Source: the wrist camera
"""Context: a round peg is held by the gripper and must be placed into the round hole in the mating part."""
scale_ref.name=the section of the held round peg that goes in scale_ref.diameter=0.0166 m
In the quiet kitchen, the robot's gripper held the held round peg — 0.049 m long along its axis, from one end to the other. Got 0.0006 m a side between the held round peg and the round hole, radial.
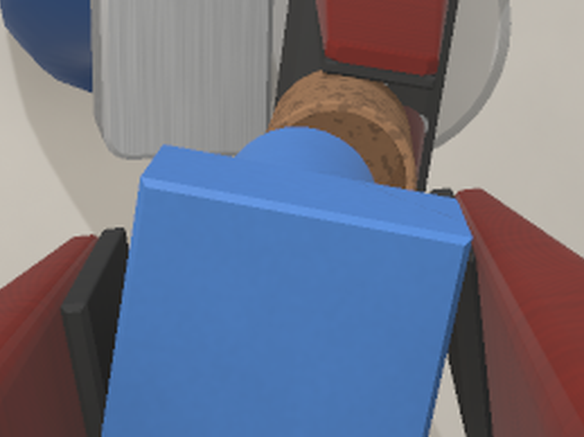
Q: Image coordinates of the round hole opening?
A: (335, 181)

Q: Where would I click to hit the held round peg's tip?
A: (298, 205)

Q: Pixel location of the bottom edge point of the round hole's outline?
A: (336, 248)

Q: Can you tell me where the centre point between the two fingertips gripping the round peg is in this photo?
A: (290, 292)

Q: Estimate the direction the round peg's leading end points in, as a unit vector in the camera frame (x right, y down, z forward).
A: [-0.06, -0.27, 0.96]

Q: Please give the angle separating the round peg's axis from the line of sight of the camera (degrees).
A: 13.1

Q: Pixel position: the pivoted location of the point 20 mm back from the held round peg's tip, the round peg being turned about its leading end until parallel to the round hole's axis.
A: (287, 263)

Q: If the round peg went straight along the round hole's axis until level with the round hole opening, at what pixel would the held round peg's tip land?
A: (310, 148)

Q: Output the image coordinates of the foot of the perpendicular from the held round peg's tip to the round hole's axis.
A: (329, 243)

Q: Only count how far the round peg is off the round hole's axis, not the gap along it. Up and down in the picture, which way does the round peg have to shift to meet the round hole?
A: Down

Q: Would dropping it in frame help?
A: Yes

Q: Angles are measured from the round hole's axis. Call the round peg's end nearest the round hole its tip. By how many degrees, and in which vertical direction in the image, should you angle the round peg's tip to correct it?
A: 1.9° up

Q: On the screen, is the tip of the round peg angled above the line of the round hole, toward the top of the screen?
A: No
